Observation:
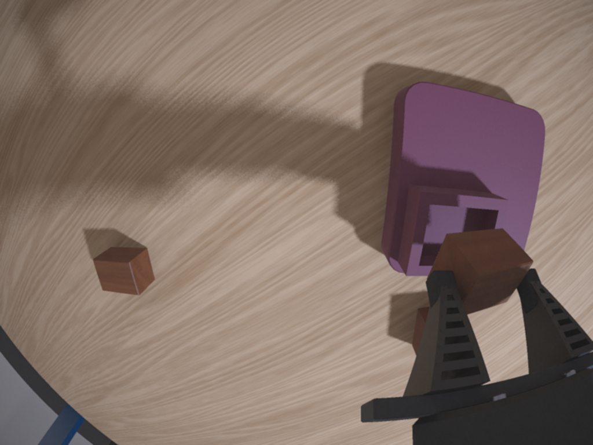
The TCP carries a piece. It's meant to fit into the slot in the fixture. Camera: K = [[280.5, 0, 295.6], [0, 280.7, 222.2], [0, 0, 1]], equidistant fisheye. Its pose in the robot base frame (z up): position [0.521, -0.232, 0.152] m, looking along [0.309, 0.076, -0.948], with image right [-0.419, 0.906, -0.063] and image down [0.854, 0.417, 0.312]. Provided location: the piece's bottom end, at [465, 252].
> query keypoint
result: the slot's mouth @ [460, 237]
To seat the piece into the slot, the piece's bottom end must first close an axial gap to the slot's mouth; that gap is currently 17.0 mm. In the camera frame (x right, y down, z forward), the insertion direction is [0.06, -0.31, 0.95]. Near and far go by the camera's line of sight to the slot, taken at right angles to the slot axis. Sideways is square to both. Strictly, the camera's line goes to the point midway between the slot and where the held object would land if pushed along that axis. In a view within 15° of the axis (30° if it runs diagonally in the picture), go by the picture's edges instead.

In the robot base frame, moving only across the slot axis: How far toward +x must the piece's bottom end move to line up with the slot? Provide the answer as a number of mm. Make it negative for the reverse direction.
-3.0
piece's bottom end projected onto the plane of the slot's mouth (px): [450, 238]
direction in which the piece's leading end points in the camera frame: [-0.14, -0.58, 0.81]
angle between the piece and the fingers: 16.8 degrees
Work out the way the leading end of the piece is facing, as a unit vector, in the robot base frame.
[-0.18, -0.31, -0.93]
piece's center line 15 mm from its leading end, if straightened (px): [482, 267]
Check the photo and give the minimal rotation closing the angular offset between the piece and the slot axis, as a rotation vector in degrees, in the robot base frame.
[18, -11, 0]
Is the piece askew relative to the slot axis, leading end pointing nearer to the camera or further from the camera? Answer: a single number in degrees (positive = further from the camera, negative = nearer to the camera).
-19.5
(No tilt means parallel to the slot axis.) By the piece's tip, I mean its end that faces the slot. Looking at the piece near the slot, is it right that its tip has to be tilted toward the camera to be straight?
No
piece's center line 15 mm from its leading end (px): [484, 276]
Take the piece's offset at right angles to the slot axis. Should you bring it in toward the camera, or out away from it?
Out away from it
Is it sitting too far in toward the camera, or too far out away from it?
Too far in toward the camera
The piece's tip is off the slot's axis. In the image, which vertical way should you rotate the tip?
Down
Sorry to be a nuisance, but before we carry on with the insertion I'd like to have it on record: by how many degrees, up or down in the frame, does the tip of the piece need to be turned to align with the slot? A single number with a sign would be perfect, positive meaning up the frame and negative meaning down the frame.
-8.0°
